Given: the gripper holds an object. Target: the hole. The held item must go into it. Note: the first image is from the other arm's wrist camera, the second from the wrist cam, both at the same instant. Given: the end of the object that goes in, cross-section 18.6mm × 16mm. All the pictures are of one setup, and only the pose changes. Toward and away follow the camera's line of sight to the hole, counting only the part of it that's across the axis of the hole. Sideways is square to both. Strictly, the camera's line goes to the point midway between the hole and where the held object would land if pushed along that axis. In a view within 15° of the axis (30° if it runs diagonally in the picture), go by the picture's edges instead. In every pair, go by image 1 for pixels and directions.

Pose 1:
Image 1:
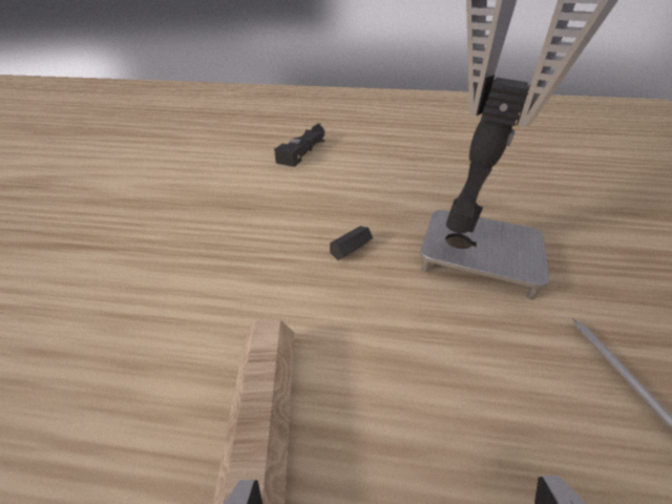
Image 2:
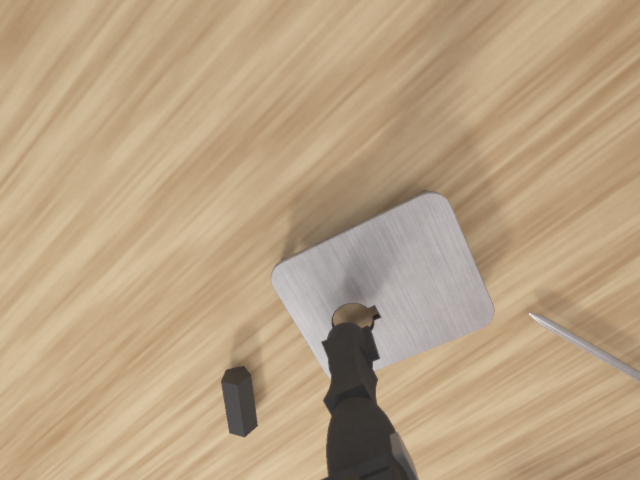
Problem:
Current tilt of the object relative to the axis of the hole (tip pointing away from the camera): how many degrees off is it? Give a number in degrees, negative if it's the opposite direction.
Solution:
-3
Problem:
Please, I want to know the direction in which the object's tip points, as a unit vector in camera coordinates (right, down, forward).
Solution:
[-0.09, 0.78, 0.61]

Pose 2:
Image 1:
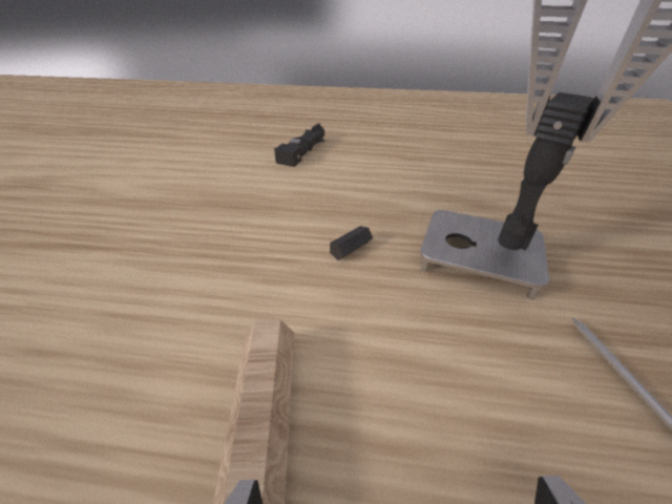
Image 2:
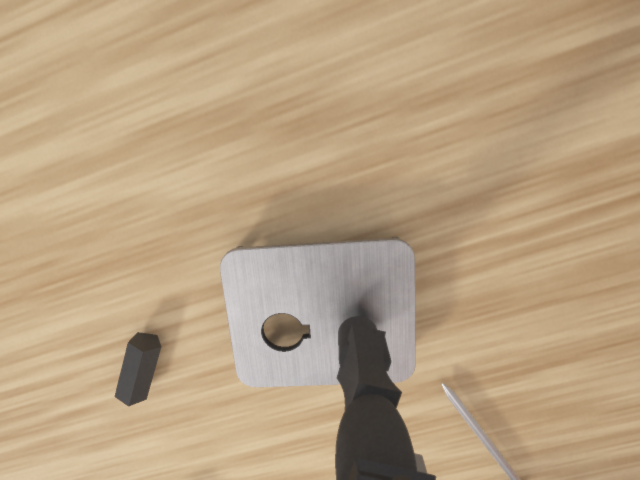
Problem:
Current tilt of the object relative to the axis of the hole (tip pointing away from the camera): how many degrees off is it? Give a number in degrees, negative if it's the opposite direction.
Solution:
0
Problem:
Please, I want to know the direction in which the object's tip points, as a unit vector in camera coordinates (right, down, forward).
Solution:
[-0.01, 0.77, 0.63]

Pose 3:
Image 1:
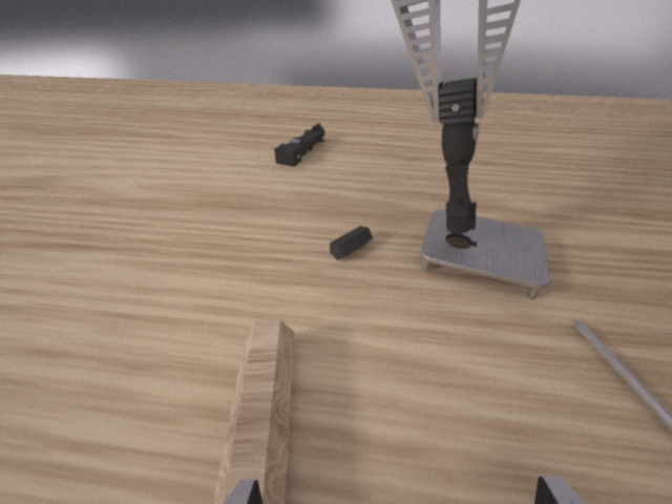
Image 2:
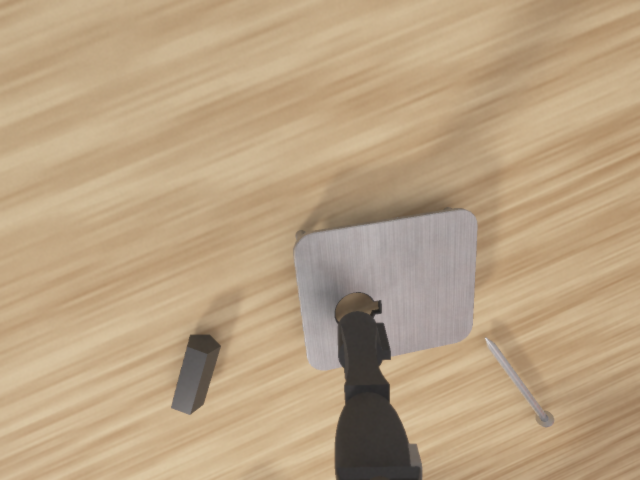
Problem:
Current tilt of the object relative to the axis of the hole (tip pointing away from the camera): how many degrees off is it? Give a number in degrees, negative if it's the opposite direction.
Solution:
-1
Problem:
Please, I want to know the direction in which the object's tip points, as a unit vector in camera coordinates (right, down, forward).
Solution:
[0.19, 0.83, 0.53]

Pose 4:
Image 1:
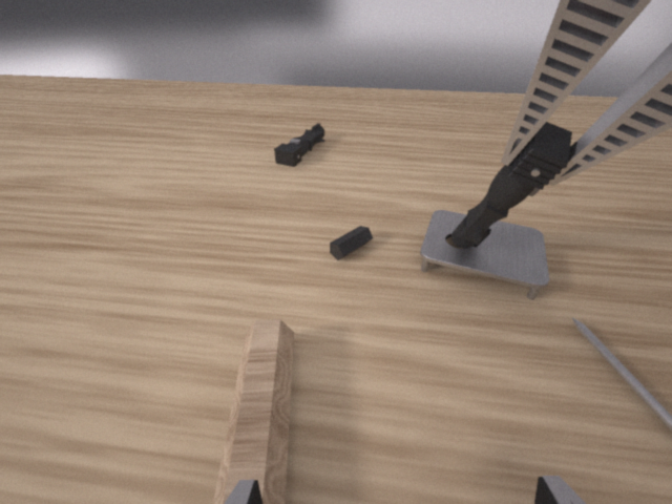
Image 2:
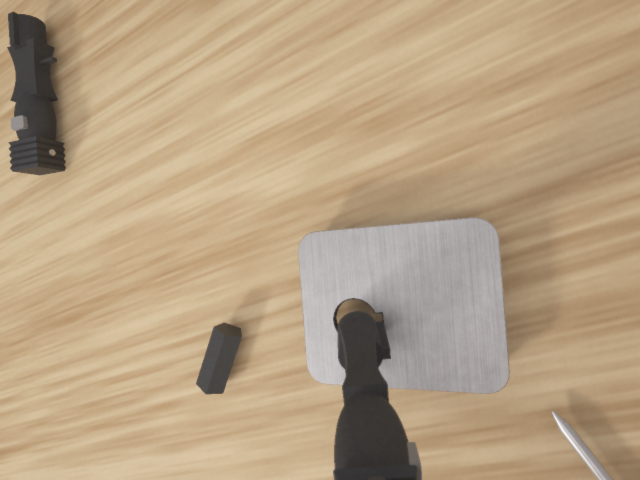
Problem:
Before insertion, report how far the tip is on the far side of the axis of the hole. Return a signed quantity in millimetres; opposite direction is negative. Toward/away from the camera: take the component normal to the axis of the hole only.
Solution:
-2.1
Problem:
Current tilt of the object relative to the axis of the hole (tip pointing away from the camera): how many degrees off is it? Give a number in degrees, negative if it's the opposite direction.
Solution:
+19
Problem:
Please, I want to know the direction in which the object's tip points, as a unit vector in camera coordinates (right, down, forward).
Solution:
[-0.12, 0.46, 0.88]

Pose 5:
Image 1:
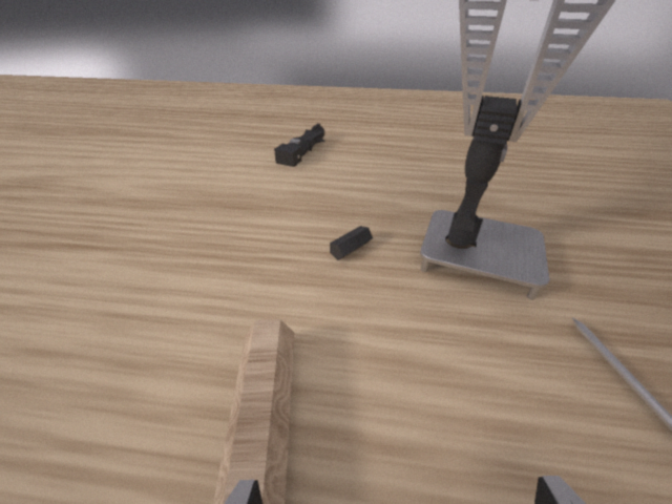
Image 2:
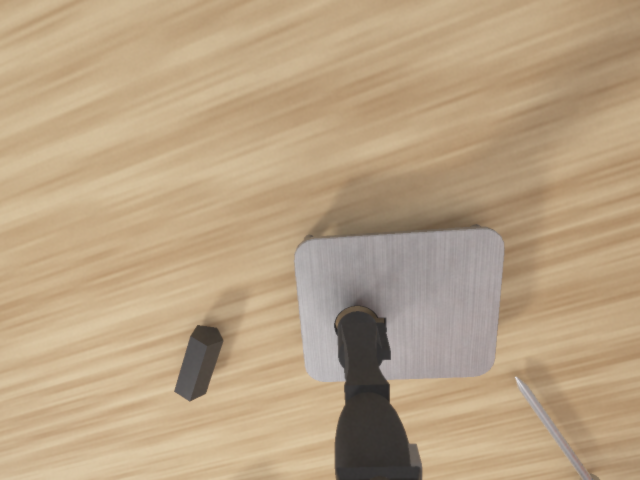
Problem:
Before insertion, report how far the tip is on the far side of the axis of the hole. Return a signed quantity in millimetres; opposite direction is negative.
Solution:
0.0
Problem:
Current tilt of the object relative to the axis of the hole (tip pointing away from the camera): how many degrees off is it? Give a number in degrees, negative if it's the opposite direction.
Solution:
0
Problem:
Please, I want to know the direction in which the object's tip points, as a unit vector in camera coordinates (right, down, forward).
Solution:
[-0.01, 0.78, 0.63]
